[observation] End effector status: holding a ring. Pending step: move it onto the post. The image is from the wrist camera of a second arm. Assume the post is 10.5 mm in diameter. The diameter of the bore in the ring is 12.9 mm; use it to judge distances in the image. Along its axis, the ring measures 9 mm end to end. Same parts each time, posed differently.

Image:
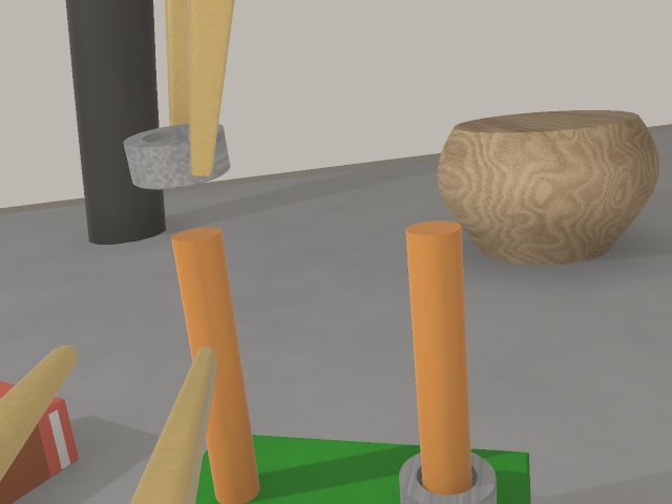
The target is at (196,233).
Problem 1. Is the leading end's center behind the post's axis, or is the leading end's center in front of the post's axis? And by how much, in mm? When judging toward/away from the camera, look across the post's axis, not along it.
4.5 mm behind

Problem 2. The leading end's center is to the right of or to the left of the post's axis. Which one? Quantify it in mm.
1.0 mm left

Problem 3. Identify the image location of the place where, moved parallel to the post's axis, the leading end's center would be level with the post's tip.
(191,229)

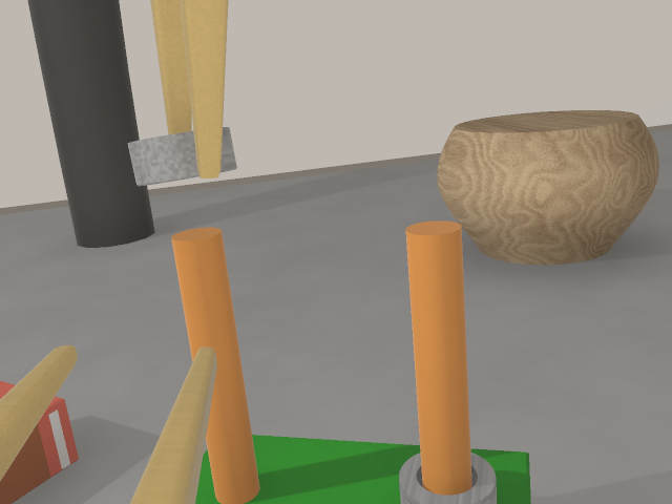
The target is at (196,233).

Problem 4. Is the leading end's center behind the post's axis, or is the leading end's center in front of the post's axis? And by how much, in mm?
0.1 mm behind

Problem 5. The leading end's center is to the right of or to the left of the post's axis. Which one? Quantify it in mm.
0.0 mm

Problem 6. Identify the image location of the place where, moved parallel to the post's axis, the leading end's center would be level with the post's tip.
(196,233)

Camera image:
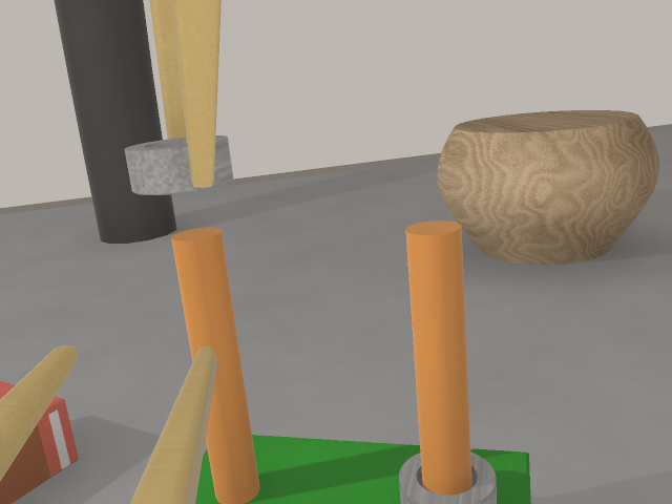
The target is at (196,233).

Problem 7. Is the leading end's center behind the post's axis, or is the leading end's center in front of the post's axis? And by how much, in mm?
0.2 mm in front

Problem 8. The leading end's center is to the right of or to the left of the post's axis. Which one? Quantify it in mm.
1.0 mm left

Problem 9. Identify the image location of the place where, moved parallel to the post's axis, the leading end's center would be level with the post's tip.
(191,234)

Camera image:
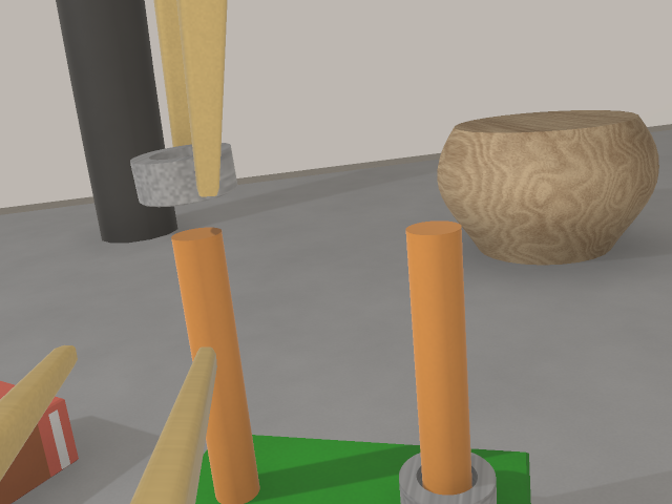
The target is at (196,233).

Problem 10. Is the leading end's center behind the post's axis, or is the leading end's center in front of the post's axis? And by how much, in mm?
1.7 mm behind

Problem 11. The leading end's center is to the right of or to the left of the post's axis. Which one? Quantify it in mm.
0.2 mm left

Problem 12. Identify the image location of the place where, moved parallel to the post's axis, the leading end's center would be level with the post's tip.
(195,232)

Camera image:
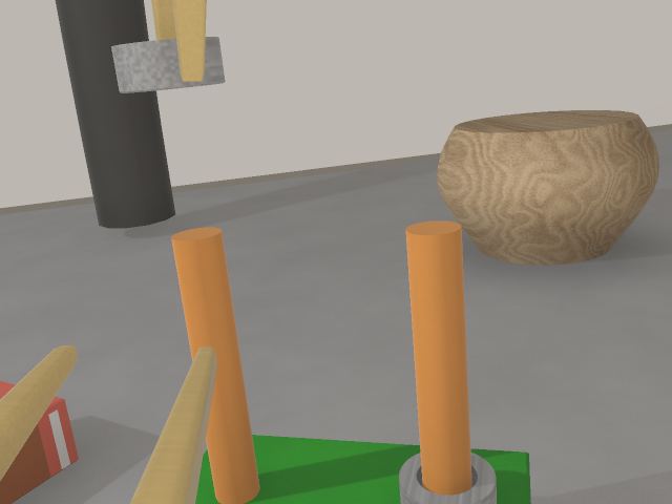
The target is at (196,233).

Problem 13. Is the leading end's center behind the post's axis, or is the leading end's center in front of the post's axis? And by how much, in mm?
0.0 mm

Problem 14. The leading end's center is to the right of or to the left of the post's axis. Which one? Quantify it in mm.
0.0 mm

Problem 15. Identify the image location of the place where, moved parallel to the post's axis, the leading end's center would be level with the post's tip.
(196,233)

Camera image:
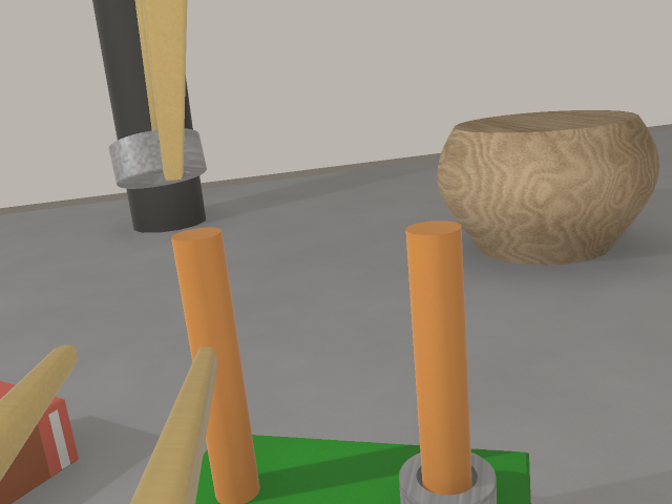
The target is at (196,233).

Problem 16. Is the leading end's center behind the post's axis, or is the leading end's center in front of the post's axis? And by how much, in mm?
17.7 mm behind

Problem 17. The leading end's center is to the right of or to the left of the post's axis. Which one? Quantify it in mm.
5.2 mm left

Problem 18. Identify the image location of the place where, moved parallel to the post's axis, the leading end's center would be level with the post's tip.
(169,220)

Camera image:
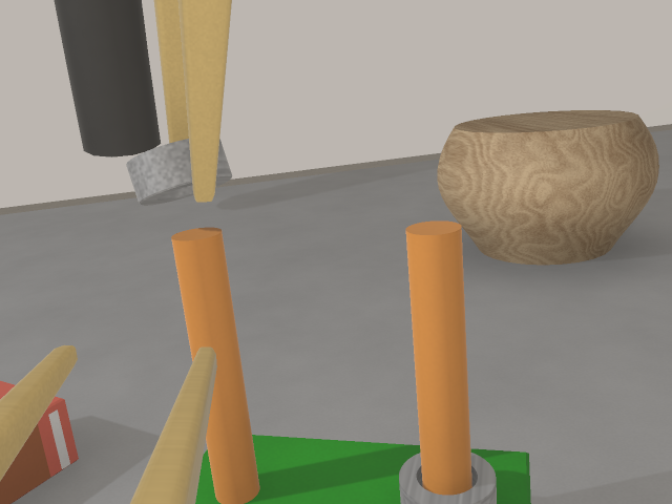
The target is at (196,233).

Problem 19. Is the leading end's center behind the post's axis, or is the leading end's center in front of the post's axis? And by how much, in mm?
5.1 mm behind

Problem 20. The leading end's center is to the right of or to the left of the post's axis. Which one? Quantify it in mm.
0.6 mm left

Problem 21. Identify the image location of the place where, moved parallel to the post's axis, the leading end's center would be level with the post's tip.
(192,229)

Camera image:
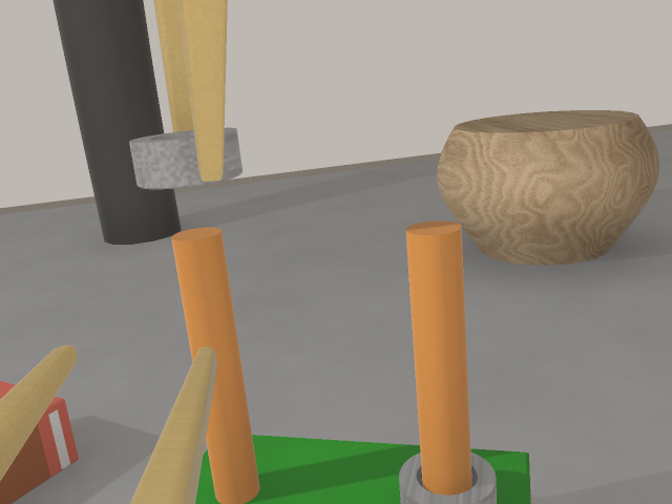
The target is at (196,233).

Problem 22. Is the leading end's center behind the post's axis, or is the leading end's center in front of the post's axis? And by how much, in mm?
6.0 mm in front

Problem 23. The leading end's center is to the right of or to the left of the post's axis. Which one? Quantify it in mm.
0.6 mm right

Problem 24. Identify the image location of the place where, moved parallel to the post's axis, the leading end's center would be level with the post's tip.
(200,240)
